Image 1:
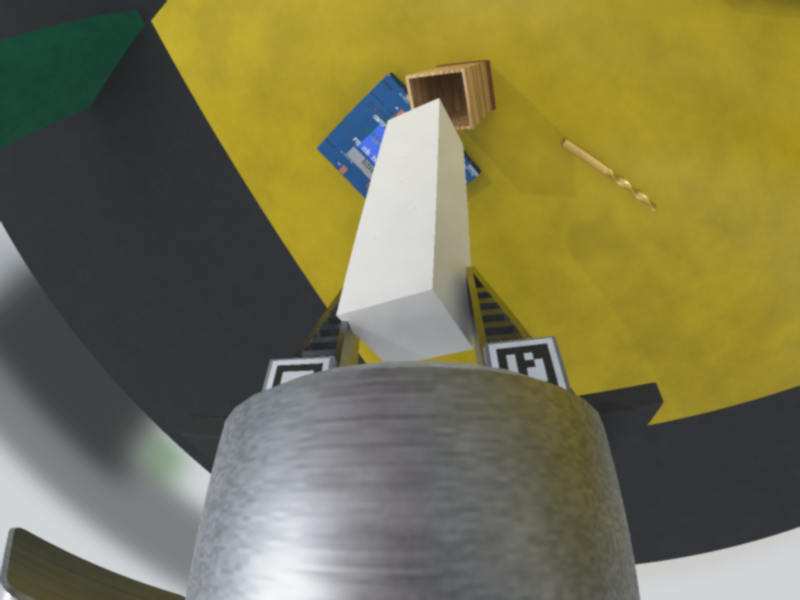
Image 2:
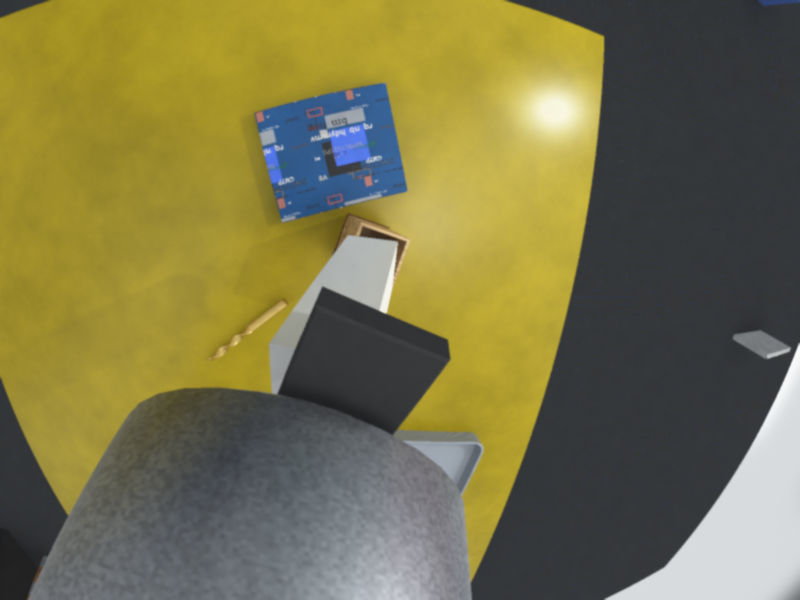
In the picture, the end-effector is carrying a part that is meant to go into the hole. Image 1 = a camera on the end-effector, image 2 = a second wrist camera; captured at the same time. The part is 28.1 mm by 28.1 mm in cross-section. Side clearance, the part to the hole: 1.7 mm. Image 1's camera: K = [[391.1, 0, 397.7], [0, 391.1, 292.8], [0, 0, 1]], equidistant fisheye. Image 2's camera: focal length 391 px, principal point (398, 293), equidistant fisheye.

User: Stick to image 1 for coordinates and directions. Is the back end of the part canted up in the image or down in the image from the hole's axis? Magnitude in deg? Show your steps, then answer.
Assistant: Tip at (426, 132)
50 mm back along its center line: (421, 186)
If it were straight, that would be at (387, 162)
The difference has a component of 22.3 px down in the image
At about 2.33 px/mm, that's 22.3 / 2.33 = 9.6 mm
Its back end leans asin(9.6 / 50) = 11° that way, so its tip points up in the image
Final answer: 11° down
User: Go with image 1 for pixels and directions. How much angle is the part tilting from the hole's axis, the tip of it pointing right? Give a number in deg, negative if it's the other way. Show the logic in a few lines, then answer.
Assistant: Tip at (426, 132)
50 mm back along its center line: (421, 186)
If it were straight, that would be at (387, 162)
The difference has a component of 31.6 px right
At about 2.4 px/mm, that's 31.6 / 2.4 = 13.2 mm
Its back end leans asin(13.2 / 50) = 15° that way, so its tip points left
Final answer: -15
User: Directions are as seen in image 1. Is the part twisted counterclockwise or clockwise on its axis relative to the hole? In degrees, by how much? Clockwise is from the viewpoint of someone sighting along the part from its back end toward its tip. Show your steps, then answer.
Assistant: Across its tip, its midline runs from (401, 142) to (451, 121)
Matched to the hole, that would run from (398, 136) to (453, 127)
So it's rolled about 15° counterclockwise
Final answer: 15° counterclockwise
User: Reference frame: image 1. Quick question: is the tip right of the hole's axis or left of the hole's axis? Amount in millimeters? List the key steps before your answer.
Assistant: Tip at (426, 132), hole at (439, 101)
Gap along the axis ≈ 33.1 mm
Pushed straight in, it lands at (443, 119)
Its miss has a component of 4.8 px right
Scale that way ≈ 1.7 px/mm
Offset = 4.8 / 1.7 = 2.8 mm
Final answer: 2.8 mm right
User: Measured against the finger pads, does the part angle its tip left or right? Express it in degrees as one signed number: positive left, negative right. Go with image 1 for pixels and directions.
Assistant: -5
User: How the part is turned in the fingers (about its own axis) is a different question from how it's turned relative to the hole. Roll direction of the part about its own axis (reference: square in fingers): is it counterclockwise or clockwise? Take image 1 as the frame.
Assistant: Counterclockwise
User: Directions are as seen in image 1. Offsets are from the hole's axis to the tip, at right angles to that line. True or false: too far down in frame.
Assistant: True
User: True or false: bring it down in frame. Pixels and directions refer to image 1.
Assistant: False
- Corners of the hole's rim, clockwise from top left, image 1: (408, 78), (461, 71), (470, 125), (418, 129)
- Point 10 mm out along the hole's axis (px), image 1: (434, 104)
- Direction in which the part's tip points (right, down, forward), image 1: [0.10, -0.76, 0.64]
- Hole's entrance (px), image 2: (377, 256)
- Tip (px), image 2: (370, 262)
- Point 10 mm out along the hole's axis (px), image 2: (380, 259)
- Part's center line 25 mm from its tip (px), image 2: (363, 277)
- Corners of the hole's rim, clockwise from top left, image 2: (362, 225), (407, 241), (390, 285), (346, 271)
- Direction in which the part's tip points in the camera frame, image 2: [0.07, -0.39, 0.92]
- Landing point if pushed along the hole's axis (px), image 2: (361, 252)
